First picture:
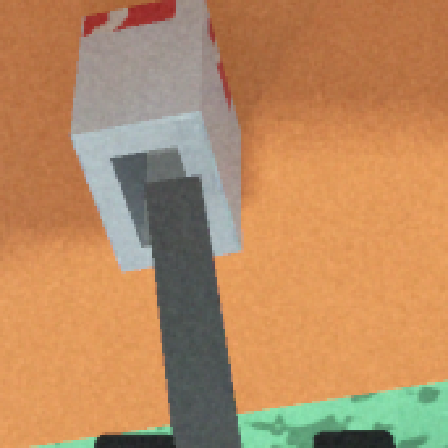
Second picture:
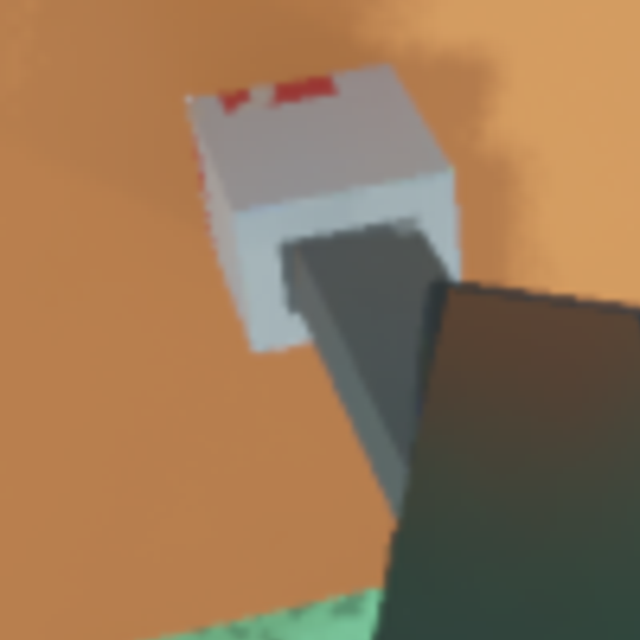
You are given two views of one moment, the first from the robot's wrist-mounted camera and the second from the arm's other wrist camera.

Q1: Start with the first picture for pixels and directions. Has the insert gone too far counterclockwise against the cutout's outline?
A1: No
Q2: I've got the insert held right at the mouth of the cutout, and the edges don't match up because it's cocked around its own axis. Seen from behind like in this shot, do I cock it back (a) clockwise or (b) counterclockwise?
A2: b
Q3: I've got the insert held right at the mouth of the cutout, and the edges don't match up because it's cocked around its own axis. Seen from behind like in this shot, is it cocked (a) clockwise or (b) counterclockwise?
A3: a
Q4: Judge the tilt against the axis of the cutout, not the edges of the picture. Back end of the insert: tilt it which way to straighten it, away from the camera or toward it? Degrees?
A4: Away from the camera, 2°
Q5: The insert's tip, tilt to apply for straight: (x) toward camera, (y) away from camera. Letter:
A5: x
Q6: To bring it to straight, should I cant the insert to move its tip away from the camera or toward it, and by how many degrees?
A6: Tip toward the camera, 2°
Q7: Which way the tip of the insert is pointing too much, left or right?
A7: It points too much to the left.
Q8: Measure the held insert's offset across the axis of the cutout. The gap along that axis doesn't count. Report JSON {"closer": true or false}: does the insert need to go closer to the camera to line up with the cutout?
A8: {"closer": false}
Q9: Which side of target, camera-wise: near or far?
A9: Near.
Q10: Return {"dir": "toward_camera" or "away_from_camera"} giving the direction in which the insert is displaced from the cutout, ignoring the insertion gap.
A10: {"dir": "toward_camera"}
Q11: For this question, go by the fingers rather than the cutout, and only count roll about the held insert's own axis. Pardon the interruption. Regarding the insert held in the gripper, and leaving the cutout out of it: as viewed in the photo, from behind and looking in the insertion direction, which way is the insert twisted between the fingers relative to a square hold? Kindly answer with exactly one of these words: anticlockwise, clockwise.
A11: anticlockwise
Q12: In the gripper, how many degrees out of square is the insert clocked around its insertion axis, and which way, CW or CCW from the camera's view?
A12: 6° CCW
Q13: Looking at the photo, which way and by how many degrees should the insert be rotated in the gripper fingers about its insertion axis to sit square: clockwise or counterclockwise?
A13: clockwise, 6°
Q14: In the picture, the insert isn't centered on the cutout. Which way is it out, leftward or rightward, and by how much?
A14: Rightward, 2.4 mm
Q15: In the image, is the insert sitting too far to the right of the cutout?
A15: Yes
